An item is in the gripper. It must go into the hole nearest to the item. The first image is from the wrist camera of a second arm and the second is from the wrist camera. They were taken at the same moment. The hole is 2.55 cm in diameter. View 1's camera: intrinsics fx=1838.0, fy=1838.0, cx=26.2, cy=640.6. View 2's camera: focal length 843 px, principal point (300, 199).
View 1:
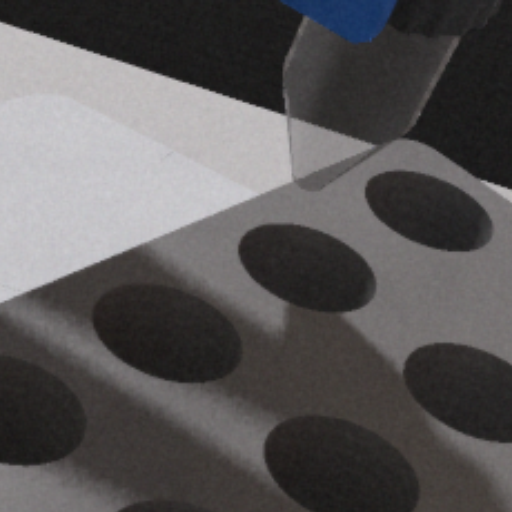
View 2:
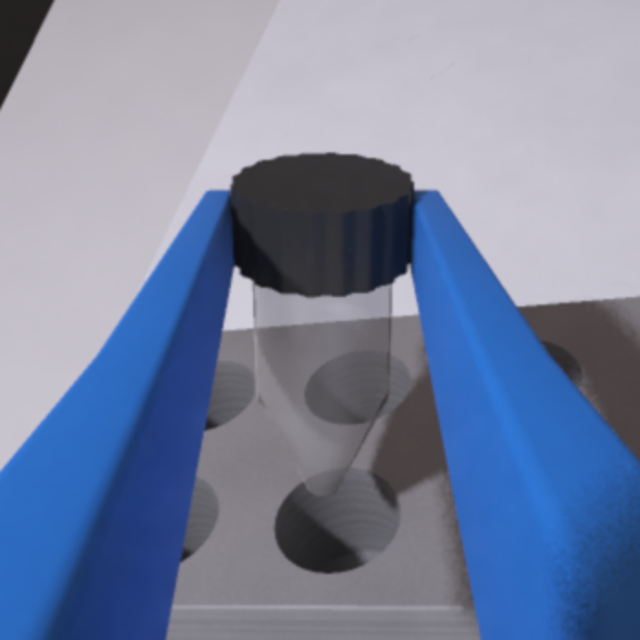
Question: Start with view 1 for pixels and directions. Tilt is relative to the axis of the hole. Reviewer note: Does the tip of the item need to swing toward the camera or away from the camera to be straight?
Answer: The tip needs to swing 14° toward the camera.

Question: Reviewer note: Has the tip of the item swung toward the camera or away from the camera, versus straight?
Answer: The tip has swung 14° away from the camera.

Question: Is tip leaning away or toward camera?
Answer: away

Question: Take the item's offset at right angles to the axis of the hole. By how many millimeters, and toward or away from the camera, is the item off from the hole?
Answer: 1.5 mm away from the camera.

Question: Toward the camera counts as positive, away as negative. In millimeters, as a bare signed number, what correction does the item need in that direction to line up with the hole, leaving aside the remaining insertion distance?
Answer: 1.5

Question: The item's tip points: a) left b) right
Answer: a

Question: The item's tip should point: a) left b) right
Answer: b

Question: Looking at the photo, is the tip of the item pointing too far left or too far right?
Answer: It's pointing too far left.

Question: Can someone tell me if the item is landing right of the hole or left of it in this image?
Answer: It's landing left of it.

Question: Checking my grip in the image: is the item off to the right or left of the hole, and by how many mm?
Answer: Left, 5.6 mm
